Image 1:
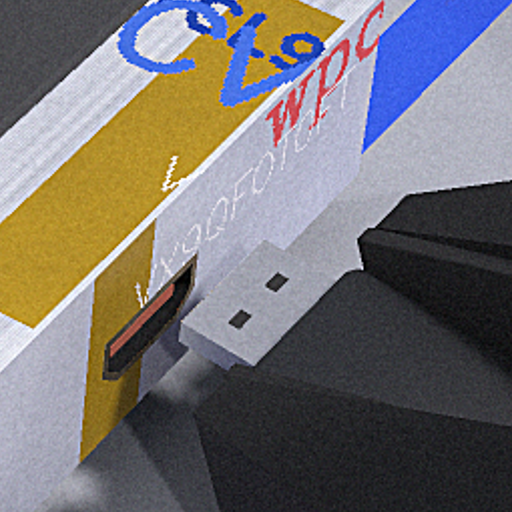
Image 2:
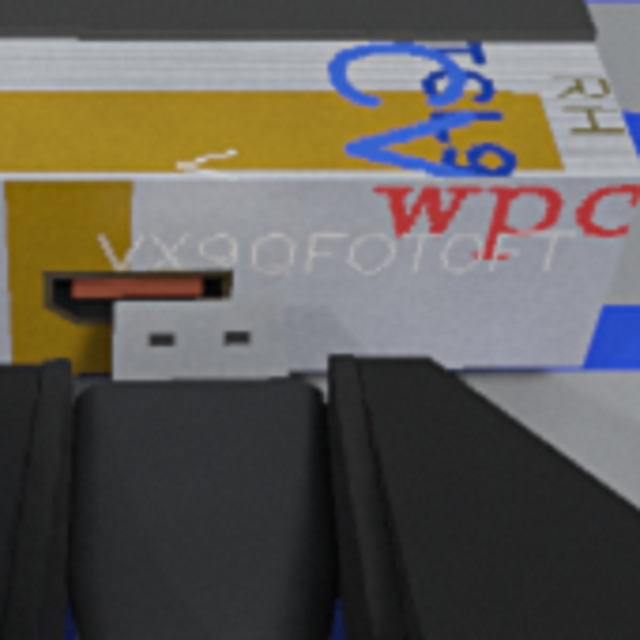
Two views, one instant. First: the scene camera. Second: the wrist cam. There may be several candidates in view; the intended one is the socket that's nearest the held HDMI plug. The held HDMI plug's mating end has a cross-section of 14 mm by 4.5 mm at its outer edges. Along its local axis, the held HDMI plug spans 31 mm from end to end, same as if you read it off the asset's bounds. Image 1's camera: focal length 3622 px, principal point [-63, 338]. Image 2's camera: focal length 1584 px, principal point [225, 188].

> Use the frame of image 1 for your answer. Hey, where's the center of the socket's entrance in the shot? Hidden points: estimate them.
[149, 324]
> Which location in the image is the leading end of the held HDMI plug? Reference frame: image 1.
[219, 294]
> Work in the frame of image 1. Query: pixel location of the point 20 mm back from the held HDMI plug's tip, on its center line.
[393, 397]
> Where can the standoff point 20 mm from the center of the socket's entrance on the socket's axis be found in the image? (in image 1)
[328, 412]
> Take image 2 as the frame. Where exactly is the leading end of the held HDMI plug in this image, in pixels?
[199, 314]
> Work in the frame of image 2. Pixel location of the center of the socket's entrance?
[137, 297]
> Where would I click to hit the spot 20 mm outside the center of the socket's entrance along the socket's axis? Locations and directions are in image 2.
[146, 485]
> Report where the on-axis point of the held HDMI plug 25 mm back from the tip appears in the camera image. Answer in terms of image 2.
[203, 582]
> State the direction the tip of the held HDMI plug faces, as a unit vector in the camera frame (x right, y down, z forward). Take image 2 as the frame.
[-0.02, -0.74, 0.68]
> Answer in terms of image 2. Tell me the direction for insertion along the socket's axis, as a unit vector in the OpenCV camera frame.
[-0.07, -0.69, 0.72]
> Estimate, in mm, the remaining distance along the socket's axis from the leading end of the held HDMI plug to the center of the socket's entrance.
4.5 mm
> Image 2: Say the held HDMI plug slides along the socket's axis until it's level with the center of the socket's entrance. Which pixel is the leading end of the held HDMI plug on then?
[195, 275]
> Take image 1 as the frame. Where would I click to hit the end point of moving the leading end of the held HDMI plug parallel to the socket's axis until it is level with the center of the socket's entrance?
[179, 275]
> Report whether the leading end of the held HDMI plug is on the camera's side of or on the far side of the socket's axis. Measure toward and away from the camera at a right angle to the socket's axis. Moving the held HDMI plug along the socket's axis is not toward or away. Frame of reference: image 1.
far side
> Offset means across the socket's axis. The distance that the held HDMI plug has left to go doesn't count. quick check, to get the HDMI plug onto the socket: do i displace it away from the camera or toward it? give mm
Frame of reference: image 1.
toward the camera, 1.4 mm
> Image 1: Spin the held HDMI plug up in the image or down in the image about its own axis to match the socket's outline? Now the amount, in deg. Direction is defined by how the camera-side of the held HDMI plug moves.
up, 3.8 deg
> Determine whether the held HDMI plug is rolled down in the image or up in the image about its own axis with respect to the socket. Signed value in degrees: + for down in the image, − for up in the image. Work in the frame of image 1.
3.8
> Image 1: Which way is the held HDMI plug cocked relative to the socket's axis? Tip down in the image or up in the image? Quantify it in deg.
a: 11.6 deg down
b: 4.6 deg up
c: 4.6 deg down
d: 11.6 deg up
b
